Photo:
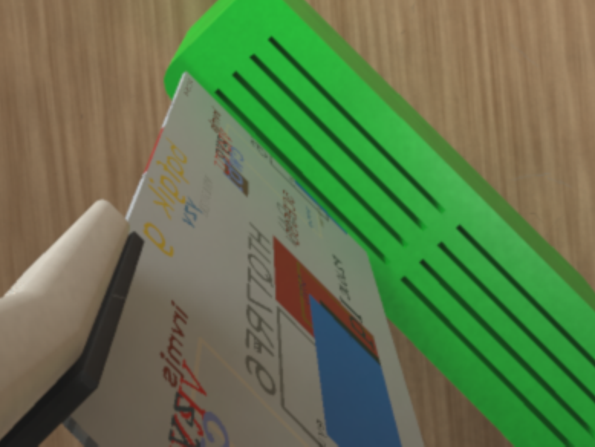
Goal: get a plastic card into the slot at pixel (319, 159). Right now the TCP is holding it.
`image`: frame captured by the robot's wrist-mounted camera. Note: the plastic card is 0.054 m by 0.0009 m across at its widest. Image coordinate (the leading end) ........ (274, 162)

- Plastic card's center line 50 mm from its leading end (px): (284, 328)
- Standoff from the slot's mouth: 7 mm
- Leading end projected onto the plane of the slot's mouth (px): (274, 147)
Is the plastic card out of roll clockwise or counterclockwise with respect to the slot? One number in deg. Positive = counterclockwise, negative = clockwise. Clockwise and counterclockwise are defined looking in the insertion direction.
0
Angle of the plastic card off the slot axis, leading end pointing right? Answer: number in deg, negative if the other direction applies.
-1
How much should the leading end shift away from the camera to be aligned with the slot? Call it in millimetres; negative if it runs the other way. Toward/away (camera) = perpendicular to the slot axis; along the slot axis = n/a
3
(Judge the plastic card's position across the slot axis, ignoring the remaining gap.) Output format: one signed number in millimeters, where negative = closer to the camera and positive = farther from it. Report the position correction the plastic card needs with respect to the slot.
3
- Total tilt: 1 deg
